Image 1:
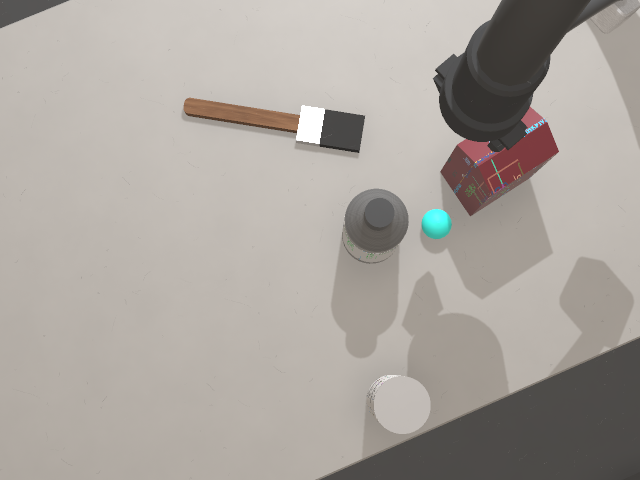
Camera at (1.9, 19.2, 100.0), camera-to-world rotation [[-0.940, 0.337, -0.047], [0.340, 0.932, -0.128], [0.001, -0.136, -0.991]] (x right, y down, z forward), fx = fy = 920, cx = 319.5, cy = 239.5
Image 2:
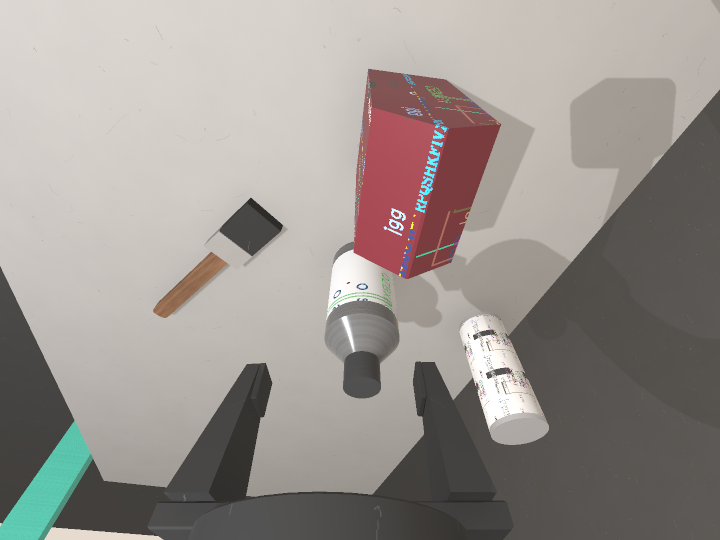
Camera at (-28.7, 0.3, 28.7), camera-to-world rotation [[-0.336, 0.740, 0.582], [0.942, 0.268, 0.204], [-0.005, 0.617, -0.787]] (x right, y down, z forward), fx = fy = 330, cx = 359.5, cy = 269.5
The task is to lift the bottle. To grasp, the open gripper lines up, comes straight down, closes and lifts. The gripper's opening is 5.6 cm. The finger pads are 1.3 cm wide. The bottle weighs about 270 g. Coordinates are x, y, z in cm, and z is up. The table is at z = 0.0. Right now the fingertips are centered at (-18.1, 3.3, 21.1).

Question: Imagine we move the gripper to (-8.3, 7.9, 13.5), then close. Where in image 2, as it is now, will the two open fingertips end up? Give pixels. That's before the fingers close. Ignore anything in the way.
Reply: (327, 371) and (400, 370)

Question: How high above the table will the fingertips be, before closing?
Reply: 13.5 cm

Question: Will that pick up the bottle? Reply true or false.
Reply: true
